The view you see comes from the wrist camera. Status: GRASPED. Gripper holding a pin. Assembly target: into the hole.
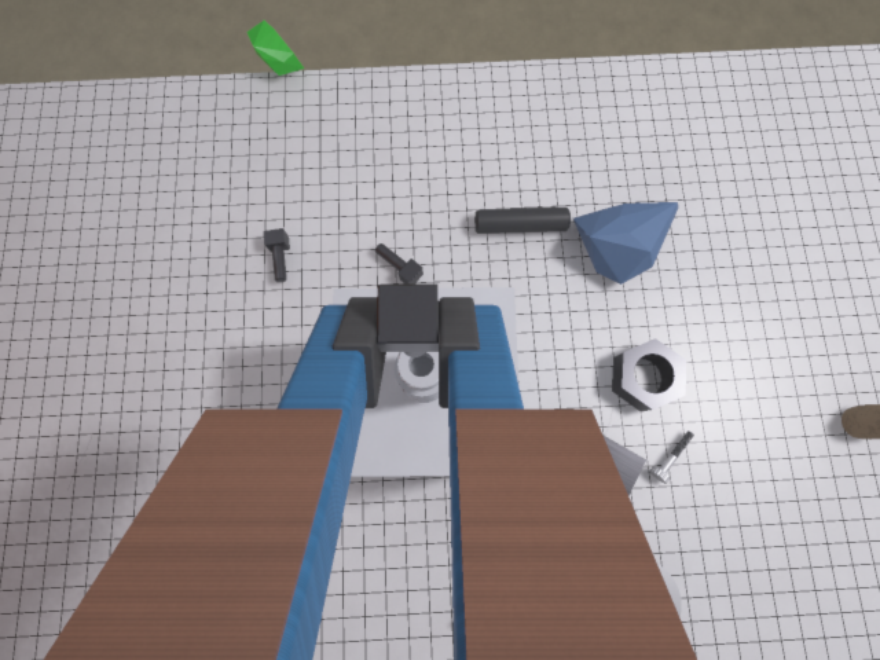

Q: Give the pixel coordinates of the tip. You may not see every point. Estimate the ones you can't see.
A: [414, 344]

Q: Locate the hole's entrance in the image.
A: [421, 364]

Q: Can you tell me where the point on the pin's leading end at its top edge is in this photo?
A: [414, 333]

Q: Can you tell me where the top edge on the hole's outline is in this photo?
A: [421, 351]

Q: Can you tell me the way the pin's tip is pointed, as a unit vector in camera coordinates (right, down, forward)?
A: [0.00, 0.22, 0.97]

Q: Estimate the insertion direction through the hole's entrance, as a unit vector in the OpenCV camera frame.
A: [0.00, 0.22, 0.97]

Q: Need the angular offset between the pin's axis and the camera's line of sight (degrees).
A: 11.6

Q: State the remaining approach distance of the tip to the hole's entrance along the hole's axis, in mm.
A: Hard to tell when looking along the axis: probably 31 to 51 mm. A look from the side would help.

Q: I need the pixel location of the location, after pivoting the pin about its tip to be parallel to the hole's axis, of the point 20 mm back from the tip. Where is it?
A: [411, 328]

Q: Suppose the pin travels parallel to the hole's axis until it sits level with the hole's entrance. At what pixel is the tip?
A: [420, 367]

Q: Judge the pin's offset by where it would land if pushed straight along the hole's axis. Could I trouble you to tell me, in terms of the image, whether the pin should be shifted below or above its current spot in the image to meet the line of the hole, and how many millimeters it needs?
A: Above, 1.4 mm

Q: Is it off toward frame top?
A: No

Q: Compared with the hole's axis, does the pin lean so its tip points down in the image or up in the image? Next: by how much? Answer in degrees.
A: 0.0°
